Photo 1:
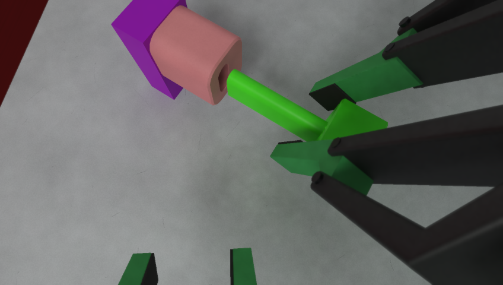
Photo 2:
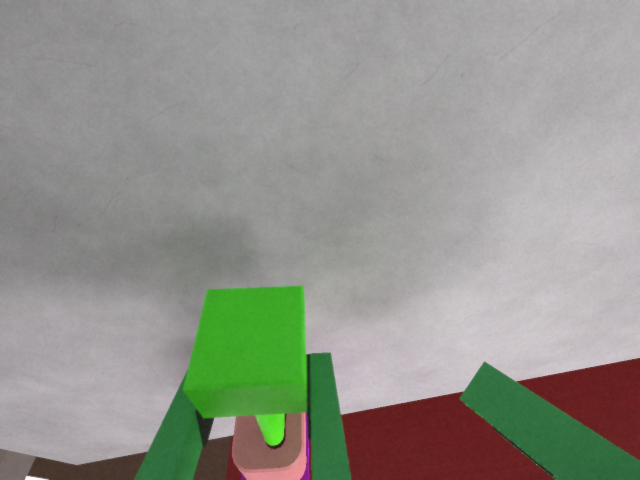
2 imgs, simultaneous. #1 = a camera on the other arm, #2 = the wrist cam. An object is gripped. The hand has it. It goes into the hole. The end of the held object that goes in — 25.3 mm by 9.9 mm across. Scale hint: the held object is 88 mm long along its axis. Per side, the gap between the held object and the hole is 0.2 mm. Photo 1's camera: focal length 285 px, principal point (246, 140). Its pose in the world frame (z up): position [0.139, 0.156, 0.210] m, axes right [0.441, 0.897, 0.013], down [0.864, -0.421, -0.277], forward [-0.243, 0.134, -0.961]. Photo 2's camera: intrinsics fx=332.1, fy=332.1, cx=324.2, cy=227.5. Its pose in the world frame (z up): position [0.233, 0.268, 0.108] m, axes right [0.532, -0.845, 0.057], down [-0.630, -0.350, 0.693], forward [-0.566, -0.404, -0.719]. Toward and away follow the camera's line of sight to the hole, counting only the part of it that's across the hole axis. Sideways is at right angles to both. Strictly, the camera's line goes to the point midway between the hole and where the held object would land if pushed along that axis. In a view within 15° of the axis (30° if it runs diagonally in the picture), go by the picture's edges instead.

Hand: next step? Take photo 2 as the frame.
It's lined up and straight, so push it straight in.
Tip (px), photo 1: (231, 82)
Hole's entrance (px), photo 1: (224, 78)
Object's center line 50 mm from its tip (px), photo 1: (302, 124)
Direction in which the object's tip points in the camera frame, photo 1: [-0.84, -0.52, 0.14]
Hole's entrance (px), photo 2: (275, 420)
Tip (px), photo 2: (274, 416)
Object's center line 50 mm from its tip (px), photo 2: (263, 377)
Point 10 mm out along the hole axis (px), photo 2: (274, 413)
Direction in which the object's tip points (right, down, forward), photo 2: [-0.01, 0.72, 0.70]
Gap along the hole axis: 5.4 mm
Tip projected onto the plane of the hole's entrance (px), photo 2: (275, 420)
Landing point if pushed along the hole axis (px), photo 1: (224, 78)
